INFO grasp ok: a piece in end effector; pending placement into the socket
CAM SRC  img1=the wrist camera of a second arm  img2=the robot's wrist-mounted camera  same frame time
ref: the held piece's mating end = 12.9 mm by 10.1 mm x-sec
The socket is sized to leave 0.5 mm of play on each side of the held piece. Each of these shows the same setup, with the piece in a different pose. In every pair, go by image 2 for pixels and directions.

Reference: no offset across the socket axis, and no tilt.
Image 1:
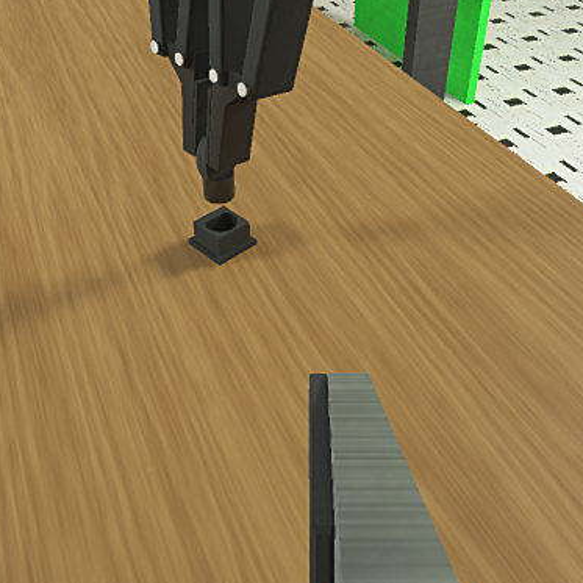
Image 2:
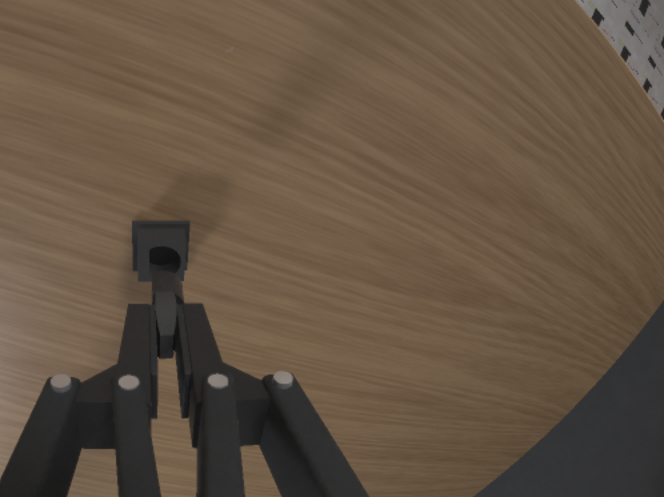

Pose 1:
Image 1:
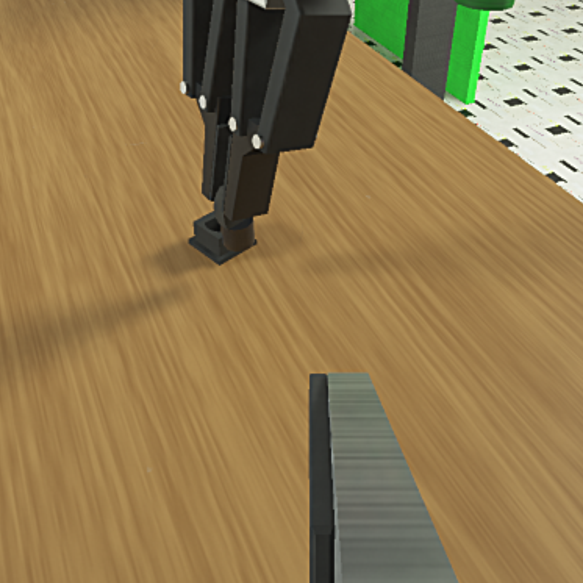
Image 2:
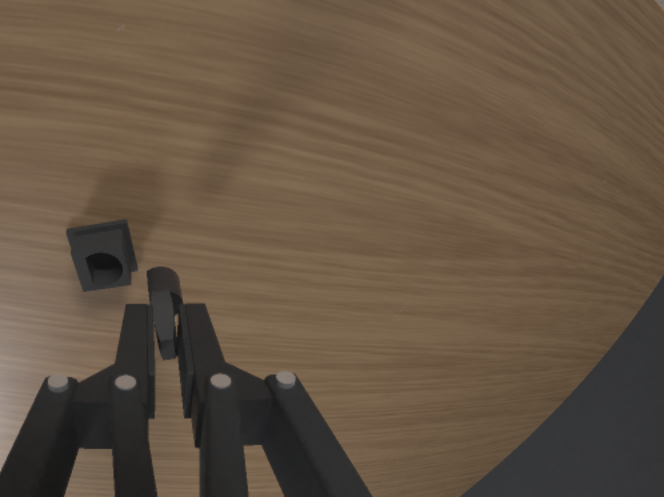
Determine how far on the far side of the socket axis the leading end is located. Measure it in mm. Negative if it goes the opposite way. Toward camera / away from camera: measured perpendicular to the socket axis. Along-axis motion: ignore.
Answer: 2.4
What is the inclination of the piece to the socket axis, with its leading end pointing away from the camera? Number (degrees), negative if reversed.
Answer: -4
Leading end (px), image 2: (159, 280)

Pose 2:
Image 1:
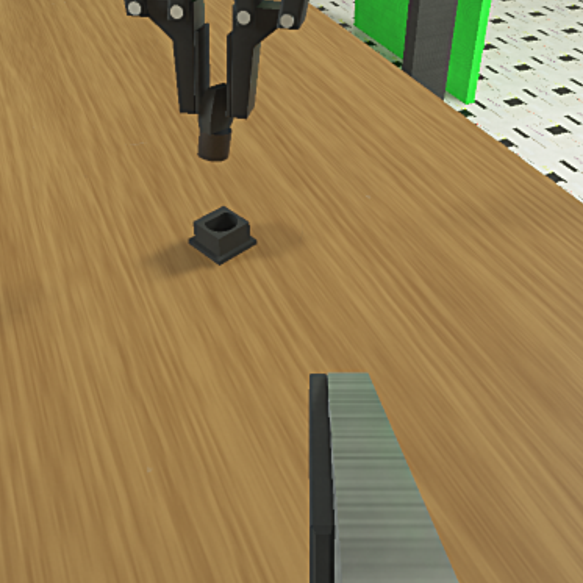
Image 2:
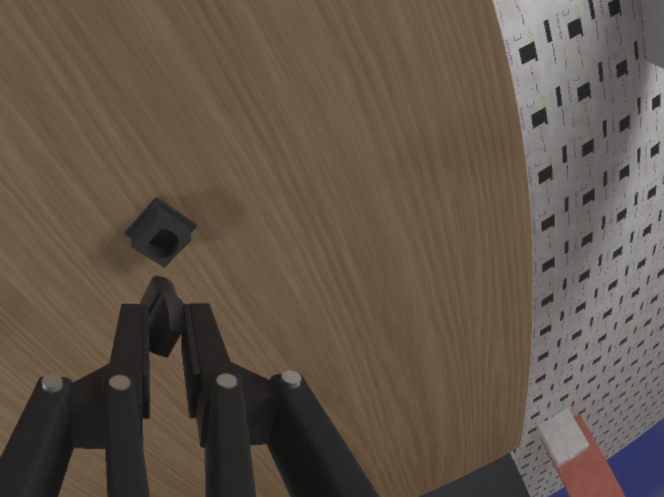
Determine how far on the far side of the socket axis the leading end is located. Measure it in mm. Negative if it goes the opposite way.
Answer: -1.9
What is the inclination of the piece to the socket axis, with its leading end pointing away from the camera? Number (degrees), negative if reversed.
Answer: 9
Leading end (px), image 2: (156, 292)

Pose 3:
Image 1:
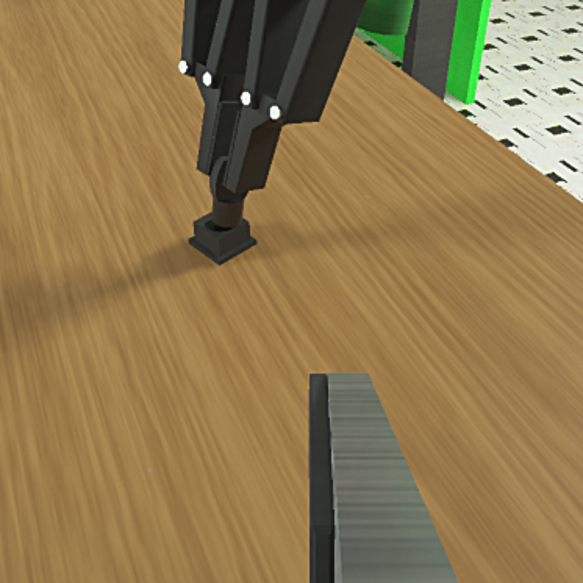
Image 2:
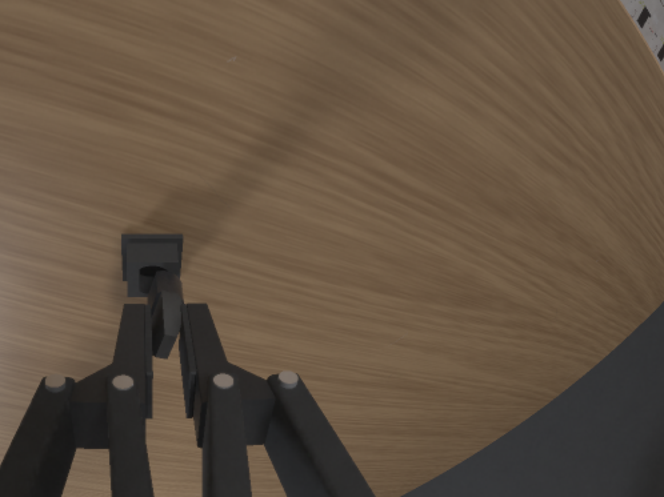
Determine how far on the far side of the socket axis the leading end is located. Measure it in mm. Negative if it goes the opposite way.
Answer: -0.1
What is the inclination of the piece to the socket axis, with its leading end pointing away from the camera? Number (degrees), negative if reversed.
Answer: 10
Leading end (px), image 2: (162, 285)

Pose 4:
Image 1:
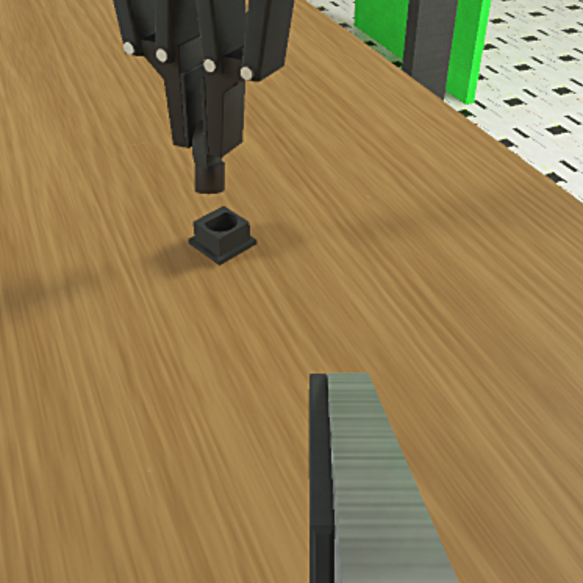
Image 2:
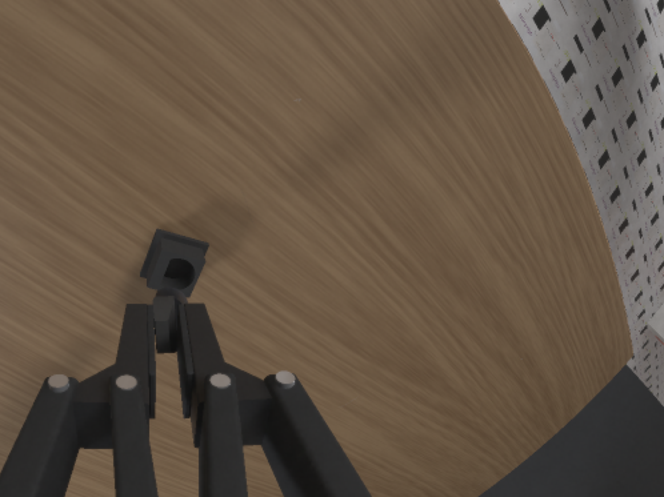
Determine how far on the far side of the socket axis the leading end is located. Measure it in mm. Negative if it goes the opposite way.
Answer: 1.4
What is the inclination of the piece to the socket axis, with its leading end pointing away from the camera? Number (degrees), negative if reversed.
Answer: 19
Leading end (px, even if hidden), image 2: (169, 305)

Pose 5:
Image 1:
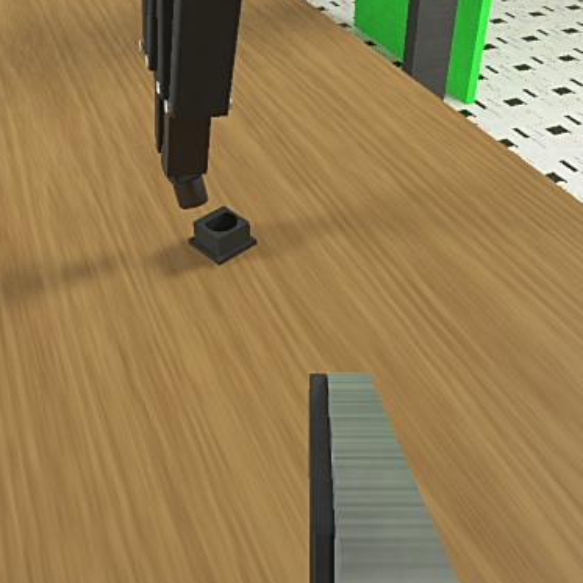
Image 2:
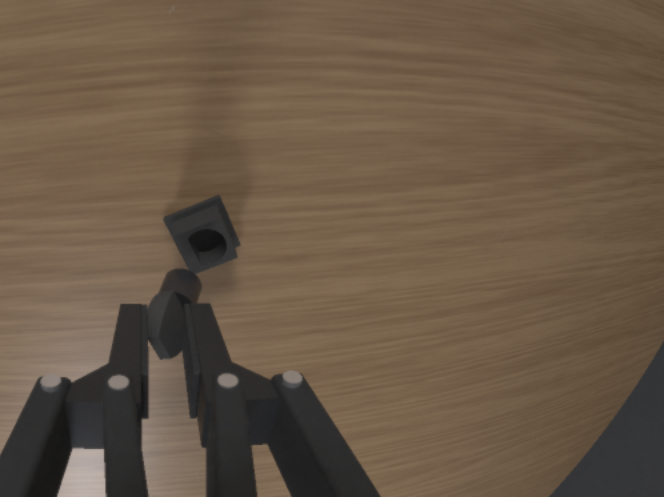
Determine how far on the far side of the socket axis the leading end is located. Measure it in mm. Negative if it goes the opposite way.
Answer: 7.9
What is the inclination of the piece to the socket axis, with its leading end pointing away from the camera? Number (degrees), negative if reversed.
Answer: -4
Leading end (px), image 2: (182, 282)
